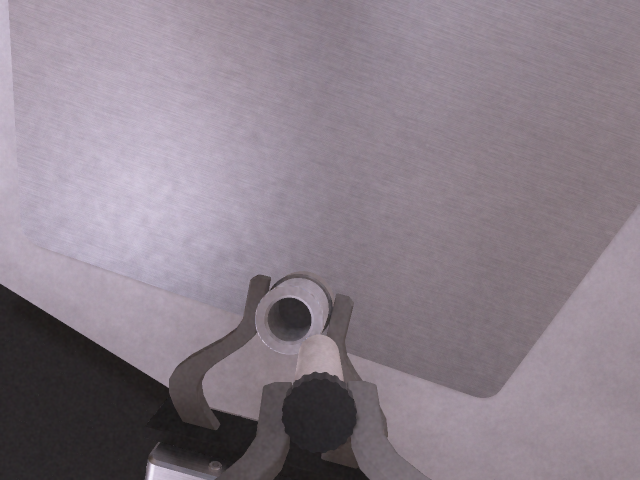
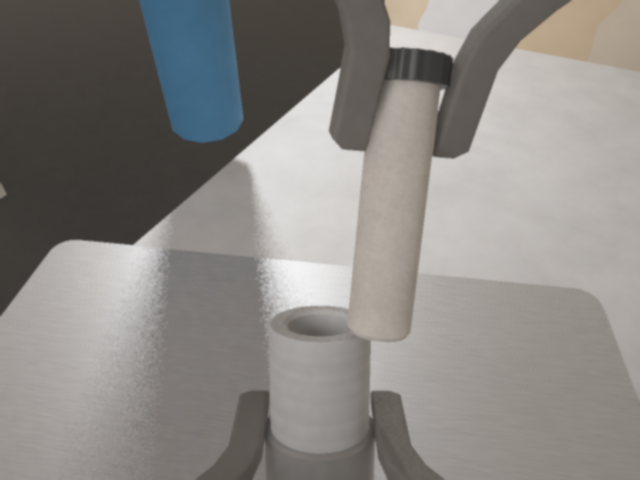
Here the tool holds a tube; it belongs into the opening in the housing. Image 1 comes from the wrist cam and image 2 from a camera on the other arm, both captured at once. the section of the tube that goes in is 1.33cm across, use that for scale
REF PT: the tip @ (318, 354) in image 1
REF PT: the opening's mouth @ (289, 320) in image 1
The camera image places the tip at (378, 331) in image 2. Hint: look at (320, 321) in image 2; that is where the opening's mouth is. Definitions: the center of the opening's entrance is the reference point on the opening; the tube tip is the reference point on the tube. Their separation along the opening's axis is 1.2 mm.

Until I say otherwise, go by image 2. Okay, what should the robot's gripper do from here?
Swing the tube's rear end 5° to the left, pivoting on its tip. Move the tube 13 mm to the left and 7 mm away from the viewer. Then guide it straight in.
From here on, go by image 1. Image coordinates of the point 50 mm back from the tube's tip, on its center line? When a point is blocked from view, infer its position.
(319, 407)
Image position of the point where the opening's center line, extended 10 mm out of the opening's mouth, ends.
(284, 325)
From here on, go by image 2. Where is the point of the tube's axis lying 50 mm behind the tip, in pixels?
(405, 84)
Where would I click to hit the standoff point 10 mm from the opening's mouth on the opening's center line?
(320, 279)
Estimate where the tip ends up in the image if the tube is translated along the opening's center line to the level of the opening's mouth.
(378, 336)
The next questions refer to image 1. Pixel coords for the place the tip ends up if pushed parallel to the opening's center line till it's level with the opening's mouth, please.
(319, 353)
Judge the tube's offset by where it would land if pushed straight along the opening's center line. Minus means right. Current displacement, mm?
-10 mm
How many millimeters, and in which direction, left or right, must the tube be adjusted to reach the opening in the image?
10 mm, left
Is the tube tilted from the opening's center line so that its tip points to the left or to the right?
left
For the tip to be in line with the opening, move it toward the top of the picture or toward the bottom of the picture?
up
